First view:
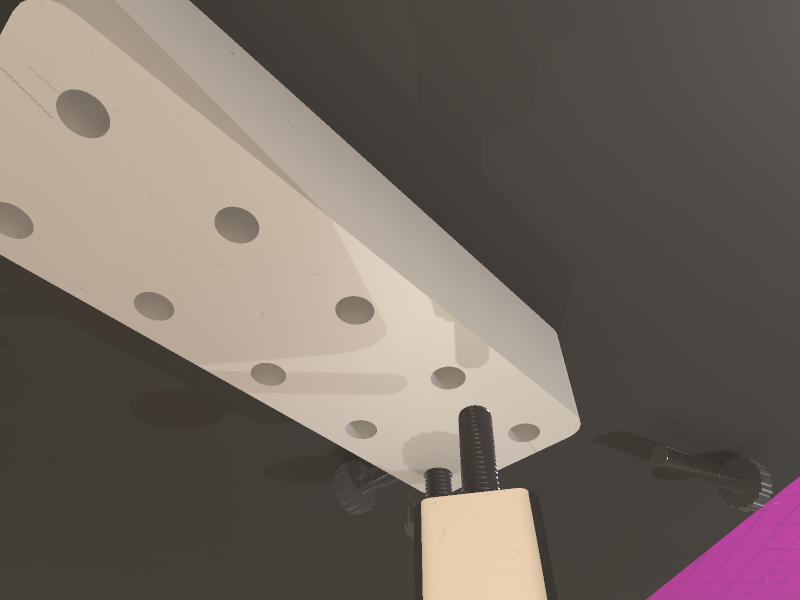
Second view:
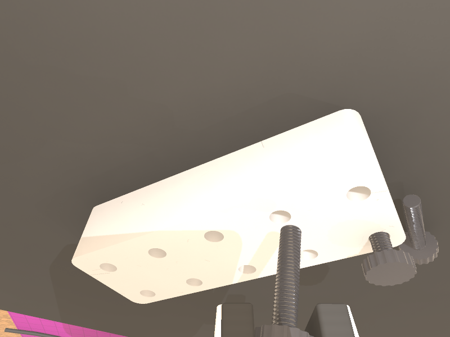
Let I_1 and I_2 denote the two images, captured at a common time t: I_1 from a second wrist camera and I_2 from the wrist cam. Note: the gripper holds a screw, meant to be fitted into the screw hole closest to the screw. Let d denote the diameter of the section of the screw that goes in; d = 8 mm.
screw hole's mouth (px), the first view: (448, 378)

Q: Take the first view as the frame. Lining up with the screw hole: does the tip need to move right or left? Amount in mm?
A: 5.7 mm left
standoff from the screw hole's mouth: 10.3 mm

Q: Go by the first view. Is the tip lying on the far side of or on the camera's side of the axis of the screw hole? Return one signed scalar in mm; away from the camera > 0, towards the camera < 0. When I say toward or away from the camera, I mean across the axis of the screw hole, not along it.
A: +2.2

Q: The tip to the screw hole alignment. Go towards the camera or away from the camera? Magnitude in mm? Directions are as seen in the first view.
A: 2.2 mm towards
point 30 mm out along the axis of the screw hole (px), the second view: (285, 286)
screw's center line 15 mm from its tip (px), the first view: (478, 467)
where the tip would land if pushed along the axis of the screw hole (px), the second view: (288, 209)

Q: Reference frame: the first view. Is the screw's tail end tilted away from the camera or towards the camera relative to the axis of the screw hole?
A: towards

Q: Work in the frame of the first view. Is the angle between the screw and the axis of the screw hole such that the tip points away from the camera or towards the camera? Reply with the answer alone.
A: away
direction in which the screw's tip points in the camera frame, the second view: [0.18, -0.70, 0.70]
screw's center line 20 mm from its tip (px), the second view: (287, 279)
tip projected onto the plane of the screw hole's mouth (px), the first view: (471, 382)
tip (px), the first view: (474, 416)

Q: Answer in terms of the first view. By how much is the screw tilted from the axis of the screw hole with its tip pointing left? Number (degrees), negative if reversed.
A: -1
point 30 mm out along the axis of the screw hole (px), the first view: (455, 488)
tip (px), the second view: (290, 230)
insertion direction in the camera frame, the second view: [0.05, -0.70, 0.71]
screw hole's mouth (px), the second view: (280, 217)

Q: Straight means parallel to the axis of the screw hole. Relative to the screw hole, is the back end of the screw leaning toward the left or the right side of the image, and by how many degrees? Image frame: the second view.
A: Toward the left side, 8 degrees
